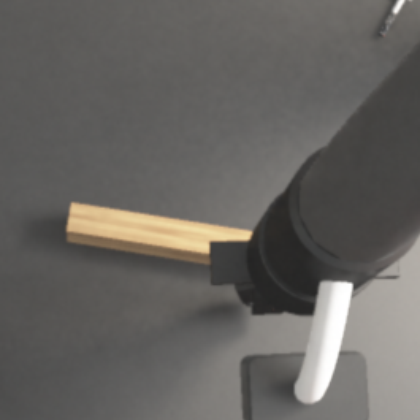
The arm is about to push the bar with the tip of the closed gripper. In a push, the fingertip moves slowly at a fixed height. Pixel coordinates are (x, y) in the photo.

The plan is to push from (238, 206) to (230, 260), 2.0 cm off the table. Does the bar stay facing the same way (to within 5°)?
No
